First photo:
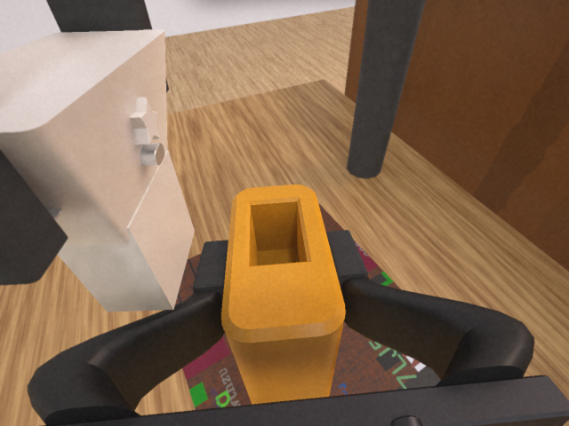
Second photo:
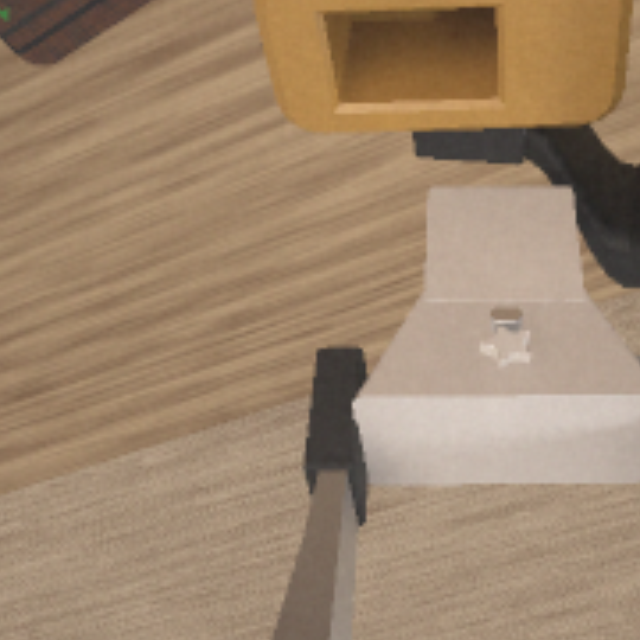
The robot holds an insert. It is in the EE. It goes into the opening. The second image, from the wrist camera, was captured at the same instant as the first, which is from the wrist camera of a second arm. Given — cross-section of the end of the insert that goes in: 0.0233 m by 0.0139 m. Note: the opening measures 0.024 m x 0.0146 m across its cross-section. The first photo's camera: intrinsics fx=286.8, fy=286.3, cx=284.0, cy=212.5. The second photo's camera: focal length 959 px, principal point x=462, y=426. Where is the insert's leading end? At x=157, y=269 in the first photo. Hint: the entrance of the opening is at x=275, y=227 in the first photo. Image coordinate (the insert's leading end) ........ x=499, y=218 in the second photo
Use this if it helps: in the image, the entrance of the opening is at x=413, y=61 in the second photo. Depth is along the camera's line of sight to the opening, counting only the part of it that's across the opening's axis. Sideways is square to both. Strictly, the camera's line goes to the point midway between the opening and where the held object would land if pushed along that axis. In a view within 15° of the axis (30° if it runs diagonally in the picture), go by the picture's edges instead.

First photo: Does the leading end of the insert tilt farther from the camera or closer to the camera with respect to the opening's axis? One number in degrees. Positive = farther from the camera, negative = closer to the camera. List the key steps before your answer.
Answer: If it were straight, the insert would be seen about 44° from end-on
It's seen about 43° from end-on
Its tail end leans 44 - 43 = 1° closer to the camera, so its leading end points farther from the camera
Answer: 1
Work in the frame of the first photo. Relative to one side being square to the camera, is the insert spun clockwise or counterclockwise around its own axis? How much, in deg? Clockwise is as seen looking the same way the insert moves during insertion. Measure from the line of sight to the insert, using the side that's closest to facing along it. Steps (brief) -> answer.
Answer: Across its leading end, its midline runs from x=130, y=270 to x=184, y=268
Square to the camera, that would run from x=129, y=283 to x=183, y=256
So it's rolled about 35° clockwise
Answer: 35° clockwise
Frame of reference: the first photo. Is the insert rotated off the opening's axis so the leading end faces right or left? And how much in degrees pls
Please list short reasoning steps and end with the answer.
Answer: Leading end at x=157, y=269
30 mm back along its center line: x=103, y=165
If it were straight, that would be at x=100, y=163
The difference has a component of 3.5 px right
At about 6.35 px/mm, that's 3.5 / 6.35 = 0.6 mm
Its tail end leans asin(0.6 / 30) = 1° that way, so its leading end points left
Answer: 1° left
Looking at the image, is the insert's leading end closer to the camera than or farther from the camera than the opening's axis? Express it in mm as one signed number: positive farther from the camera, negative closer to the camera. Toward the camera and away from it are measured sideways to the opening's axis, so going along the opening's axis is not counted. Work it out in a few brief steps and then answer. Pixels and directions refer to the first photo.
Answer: The first photo: leading end at x=157, y=269, opening at x=275, y=227
The second photo: leading end at x=499, y=218, opening at x=413, y=61
Let g be the gap along the axis, d the offset away from the first photo's camera, and s the offset to the right in the first photo
s ≈ -31.6 mm
In the first photo it looks -7.6 mm out along the axis: 0.71 g + 0.67 d + 0.19 s = -7.6
In the second photo it looks 16.2 mm across the axis (right is positive): -0.9 d - 0.43 s = 16.2
Solving: g = 0.5 mm, d = -2.9 mm
Answer: -2.9
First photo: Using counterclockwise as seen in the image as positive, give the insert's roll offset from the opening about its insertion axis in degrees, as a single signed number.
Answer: -2
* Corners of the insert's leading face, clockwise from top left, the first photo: x=145, y=236, x=193, y=235, x=173, y=309, x=112, y=312
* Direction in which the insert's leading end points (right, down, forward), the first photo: [0.01, 0.73, 0.68]
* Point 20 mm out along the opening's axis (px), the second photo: x=406, y=151
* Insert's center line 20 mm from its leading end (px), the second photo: x=502, y=304
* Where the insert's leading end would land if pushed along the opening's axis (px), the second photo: x=499, y=216
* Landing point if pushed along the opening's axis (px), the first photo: x=158, y=270
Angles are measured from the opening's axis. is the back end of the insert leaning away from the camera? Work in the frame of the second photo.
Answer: no
